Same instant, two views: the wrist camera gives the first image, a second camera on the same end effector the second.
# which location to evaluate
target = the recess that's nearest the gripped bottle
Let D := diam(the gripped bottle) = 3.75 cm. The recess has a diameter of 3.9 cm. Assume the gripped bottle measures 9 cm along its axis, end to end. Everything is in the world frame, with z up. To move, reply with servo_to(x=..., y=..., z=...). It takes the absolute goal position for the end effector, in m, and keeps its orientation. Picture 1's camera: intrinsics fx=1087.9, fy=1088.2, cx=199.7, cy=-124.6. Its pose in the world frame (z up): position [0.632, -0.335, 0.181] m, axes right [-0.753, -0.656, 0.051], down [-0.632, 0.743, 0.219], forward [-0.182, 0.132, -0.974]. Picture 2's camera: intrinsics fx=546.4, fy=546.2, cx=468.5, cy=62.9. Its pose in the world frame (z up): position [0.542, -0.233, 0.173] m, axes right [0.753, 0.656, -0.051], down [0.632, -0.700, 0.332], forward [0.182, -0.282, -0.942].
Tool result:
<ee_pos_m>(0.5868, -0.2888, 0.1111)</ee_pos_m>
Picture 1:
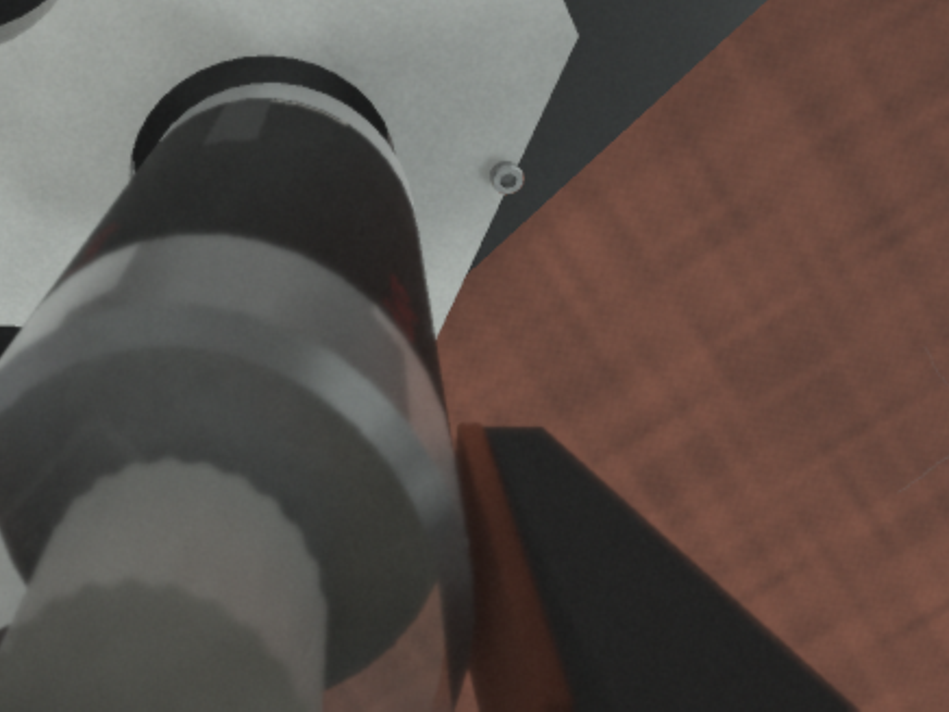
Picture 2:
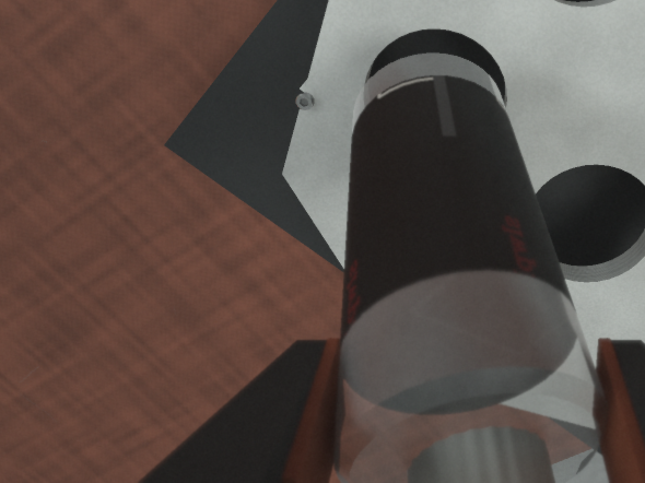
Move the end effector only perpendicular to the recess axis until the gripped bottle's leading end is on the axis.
servo_to(x=0.5875, y=-0.2880, z=0.1110)
